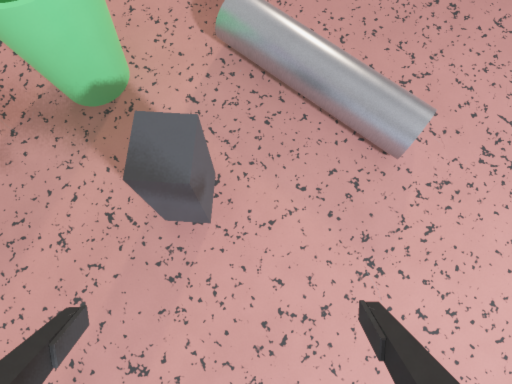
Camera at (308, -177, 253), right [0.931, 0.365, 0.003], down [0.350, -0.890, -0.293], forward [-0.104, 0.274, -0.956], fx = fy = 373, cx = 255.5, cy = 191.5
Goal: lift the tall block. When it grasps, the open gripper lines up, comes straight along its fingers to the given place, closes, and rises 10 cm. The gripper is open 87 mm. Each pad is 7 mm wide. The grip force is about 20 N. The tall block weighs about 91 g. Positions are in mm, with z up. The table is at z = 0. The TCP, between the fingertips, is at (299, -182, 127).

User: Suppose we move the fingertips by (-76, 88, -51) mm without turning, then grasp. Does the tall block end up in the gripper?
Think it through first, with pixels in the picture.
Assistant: Open fingertips: (83, 97) and (245, 95)
Their height above the table: 76 mm
Way in: clear.
Between the pads: nothing. They close 4 mm to the side of it.
Answer: No.
